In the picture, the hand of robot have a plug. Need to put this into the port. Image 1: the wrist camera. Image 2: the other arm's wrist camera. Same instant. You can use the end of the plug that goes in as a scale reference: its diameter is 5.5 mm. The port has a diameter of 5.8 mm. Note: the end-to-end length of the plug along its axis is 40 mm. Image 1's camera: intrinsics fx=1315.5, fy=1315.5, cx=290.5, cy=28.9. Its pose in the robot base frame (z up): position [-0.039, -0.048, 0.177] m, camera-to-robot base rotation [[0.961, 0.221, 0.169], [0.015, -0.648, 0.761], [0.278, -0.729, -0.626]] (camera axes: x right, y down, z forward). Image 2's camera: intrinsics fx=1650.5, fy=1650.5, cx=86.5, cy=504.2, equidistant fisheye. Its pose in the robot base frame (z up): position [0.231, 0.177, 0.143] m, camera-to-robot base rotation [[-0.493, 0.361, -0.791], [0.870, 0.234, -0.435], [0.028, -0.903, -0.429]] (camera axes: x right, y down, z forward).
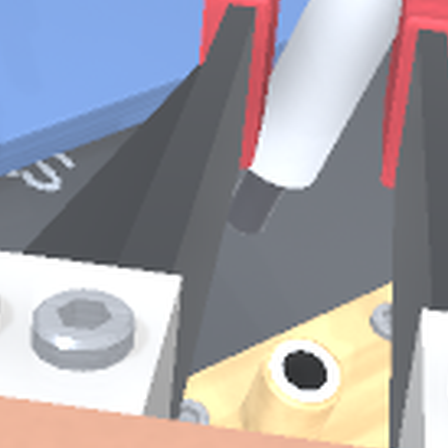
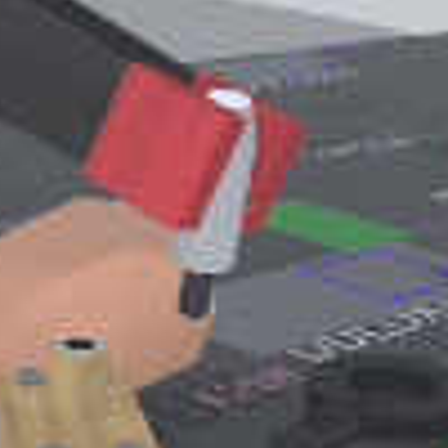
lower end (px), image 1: (241, 223)
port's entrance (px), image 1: (304, 370)
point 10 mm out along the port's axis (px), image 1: (329, 322)
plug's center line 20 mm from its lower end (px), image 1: (306, 102)
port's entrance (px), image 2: (79, 344)
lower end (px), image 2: (192, 313)
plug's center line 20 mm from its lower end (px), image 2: (210, 210)
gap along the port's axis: 5.9 mm
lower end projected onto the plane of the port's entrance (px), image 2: (190, 345)
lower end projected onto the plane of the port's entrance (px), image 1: (229, 252)
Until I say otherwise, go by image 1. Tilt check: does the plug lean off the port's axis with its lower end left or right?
left
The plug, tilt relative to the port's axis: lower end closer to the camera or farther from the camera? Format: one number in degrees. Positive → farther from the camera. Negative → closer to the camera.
-13
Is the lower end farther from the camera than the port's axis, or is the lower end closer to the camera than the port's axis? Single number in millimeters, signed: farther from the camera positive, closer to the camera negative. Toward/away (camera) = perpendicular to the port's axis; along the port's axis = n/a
+12.1
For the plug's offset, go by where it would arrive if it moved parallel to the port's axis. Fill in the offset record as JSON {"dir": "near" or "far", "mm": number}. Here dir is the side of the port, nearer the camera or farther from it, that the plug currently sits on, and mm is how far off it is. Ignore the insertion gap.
{"dir": "far", "mm": 12.1}
